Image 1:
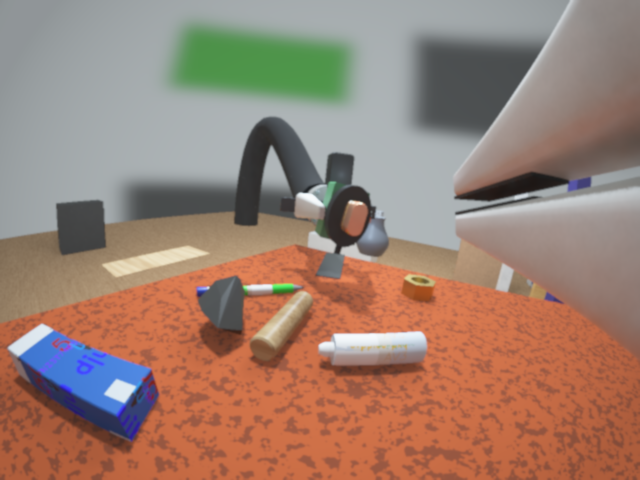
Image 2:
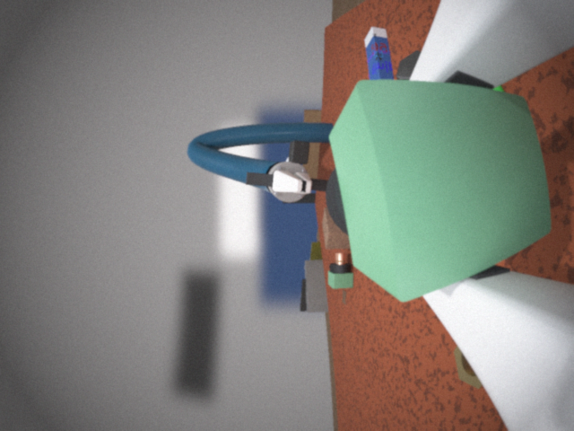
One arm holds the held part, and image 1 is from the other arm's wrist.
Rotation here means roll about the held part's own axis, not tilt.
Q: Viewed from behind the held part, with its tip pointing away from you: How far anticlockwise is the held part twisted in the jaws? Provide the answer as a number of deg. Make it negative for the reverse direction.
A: 11
